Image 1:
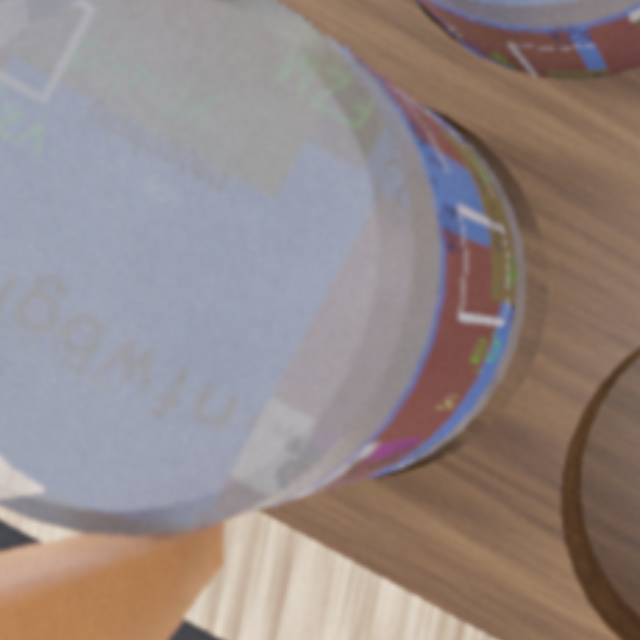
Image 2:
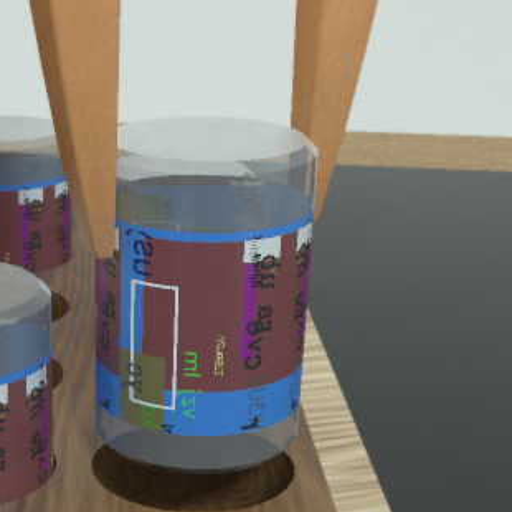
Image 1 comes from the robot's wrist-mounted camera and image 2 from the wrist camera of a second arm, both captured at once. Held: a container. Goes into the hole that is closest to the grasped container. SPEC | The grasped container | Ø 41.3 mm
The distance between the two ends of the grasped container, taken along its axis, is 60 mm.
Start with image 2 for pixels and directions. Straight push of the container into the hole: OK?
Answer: Yes. It's lined up and straight, so push it straight in.
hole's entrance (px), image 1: (354, 285)
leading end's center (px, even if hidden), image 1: (333, 283)
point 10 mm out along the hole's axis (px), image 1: (332, 282)
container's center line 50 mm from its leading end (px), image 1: (165, 254)
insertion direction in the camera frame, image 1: [0.00, -0.04, 1.00]
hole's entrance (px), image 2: (192, 465)
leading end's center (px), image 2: (195, 433)
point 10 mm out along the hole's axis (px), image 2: (194, 421)
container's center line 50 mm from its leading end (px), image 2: (204, 193)
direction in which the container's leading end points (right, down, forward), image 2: [0.00, 0.89, 0.45]
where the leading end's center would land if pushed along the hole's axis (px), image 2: (194, 466)
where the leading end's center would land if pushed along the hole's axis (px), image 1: (350, 286)
